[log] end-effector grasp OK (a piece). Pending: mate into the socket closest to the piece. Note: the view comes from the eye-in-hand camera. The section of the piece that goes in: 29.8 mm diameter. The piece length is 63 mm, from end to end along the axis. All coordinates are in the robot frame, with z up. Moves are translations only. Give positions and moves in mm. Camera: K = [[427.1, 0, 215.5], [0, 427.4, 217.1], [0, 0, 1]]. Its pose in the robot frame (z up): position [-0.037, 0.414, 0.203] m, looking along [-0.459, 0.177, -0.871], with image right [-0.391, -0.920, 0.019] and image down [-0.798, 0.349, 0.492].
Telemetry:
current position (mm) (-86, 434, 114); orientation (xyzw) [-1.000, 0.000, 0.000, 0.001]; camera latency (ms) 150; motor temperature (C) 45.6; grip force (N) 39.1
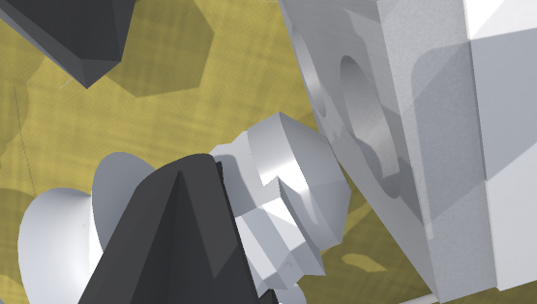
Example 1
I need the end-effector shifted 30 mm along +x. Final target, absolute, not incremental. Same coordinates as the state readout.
(-56, 434, 114)
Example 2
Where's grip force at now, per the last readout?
39.1 N
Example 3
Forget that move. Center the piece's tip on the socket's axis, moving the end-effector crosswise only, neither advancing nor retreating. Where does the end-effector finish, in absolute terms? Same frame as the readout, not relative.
(-85, 434, 106)
